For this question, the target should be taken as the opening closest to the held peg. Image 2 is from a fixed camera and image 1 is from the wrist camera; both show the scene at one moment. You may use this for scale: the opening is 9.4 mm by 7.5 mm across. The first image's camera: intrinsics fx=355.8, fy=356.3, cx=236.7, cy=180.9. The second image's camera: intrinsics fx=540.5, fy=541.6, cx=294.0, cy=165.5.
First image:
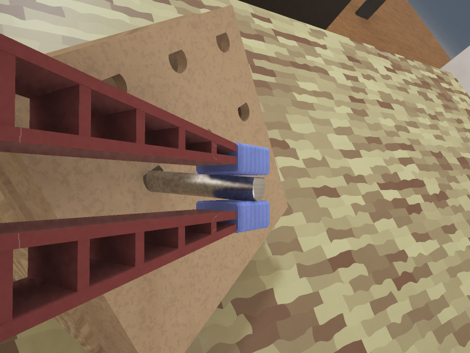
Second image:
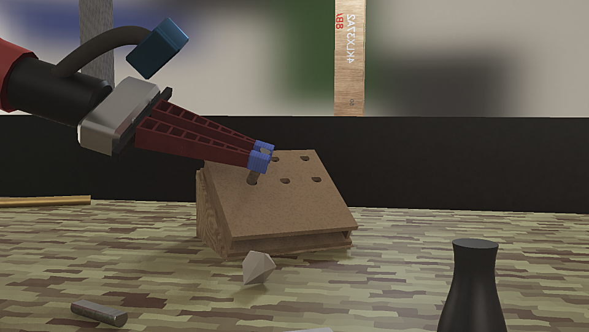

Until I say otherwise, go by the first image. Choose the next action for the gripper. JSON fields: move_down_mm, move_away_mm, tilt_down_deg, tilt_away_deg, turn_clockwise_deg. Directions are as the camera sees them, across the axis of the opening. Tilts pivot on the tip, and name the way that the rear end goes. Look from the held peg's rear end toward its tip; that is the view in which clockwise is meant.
{"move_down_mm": -0.2, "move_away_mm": 0.7, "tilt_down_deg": -4, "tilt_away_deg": -9, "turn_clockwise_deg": -31}
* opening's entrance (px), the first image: [154, 177]
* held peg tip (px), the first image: [154, 178]
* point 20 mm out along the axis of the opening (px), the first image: [200, 177]
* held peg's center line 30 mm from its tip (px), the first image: [236, 184]
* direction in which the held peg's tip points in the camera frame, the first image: [-0.90, -0.06, 0.44]
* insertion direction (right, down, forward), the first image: [-0.82, 0.01, 0.57]
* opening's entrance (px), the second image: [251, 181]
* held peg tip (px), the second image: [251, 181]
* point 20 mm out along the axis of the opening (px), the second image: [256, 163]
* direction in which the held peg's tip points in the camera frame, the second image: [-0.36, 0.68, 0.64]
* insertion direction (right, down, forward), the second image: [-0.23, 0.78, 0.59]
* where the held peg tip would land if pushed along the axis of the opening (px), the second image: [251, 181]
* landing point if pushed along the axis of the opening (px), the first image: [152, 178]

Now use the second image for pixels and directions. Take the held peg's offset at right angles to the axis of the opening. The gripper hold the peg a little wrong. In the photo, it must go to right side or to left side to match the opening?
Right side
